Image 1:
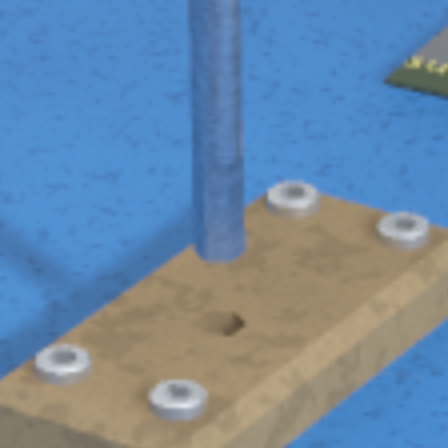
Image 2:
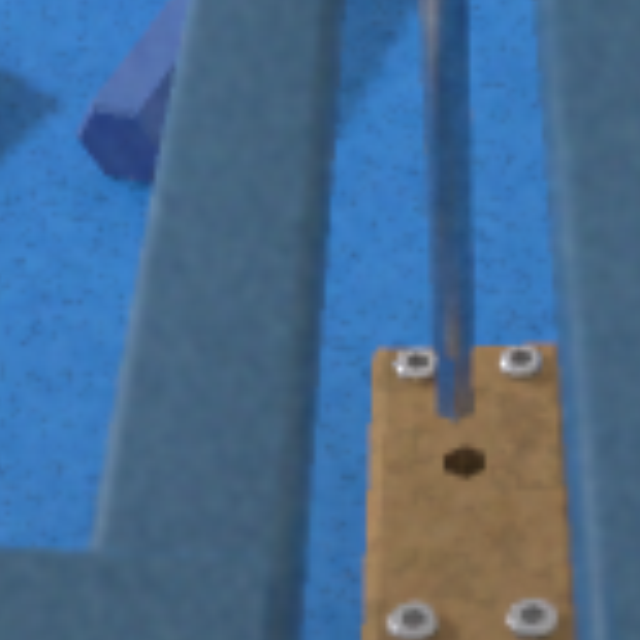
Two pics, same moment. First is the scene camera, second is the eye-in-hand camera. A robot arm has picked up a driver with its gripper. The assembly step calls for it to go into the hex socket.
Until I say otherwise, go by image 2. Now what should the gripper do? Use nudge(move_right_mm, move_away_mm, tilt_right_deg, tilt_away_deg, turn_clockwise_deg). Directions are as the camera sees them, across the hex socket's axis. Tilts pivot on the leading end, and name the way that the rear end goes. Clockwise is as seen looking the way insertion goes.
nudge(0.7, -1.0, -1, 0, 0)
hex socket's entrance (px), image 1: (218, 323)
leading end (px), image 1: (219, 254)
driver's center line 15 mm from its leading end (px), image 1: (216, 102)
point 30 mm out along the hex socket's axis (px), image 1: (218, 22)
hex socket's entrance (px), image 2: (465, 461)
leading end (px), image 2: (455, 408)
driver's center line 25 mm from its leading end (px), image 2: (450, 236)
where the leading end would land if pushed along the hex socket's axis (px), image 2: (458, 455)
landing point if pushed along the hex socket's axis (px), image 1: (219, 329)
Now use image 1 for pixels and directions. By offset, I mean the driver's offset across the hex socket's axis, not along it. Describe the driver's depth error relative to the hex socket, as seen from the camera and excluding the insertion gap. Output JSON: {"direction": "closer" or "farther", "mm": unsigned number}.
{"direction": "closer", "mm": 1.2}
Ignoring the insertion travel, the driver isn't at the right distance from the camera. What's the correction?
Move it farther from the camera.
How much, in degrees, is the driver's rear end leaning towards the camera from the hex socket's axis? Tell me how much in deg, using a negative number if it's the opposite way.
-1
